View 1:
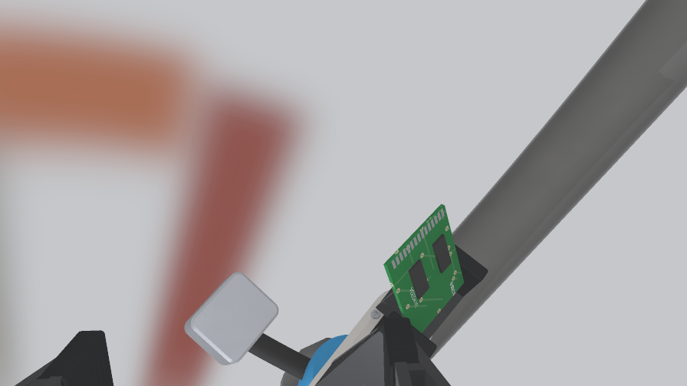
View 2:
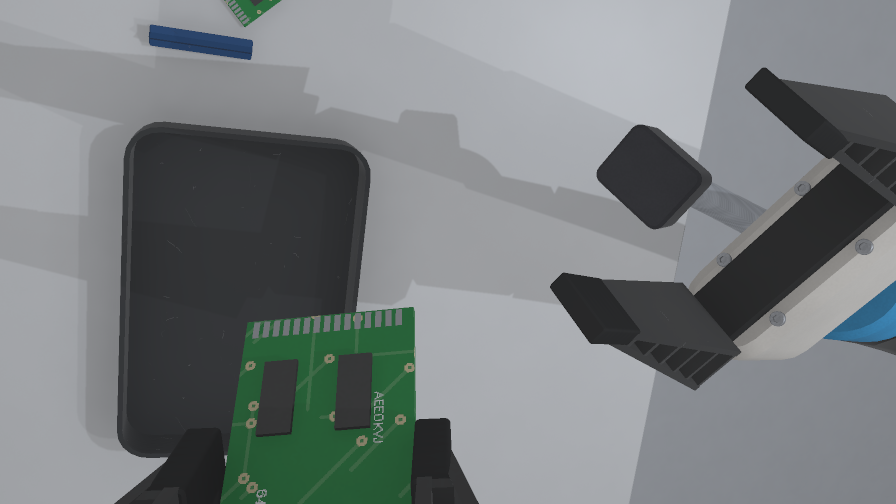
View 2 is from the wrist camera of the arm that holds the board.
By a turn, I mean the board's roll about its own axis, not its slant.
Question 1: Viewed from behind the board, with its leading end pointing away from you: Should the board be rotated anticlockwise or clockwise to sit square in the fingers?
Clockwise
